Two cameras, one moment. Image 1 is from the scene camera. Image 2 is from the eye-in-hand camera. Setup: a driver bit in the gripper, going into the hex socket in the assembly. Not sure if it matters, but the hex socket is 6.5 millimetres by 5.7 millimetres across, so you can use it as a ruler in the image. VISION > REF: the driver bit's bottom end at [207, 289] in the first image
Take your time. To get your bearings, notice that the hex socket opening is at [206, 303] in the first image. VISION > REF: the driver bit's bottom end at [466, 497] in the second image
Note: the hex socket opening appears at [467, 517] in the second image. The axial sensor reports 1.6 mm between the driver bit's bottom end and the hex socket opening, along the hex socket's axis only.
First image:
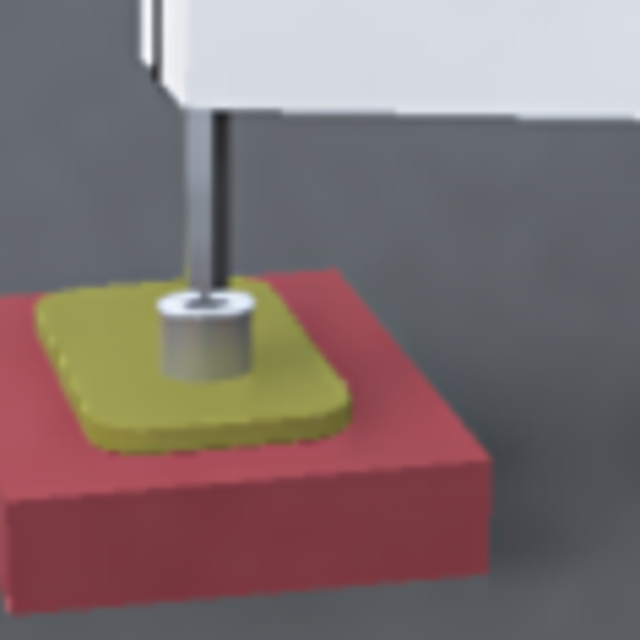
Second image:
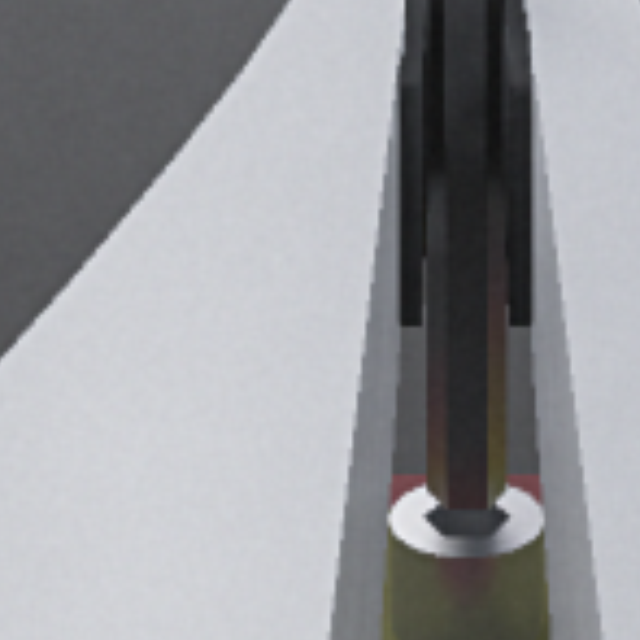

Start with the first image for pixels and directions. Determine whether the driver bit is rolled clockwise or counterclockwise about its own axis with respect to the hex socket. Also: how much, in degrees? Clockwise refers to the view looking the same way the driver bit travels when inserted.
0°

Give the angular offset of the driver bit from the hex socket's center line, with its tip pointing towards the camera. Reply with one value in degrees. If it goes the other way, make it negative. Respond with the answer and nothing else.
0
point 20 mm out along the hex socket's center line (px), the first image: [204, 130]
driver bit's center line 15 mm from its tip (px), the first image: [206, 160]
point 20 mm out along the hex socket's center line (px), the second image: [467, 250]
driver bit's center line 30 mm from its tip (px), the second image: [465, 92]
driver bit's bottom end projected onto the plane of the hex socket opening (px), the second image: [466, 518]
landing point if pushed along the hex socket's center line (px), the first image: [207, 303]

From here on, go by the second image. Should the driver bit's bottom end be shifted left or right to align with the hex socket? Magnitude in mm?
0.0 mm
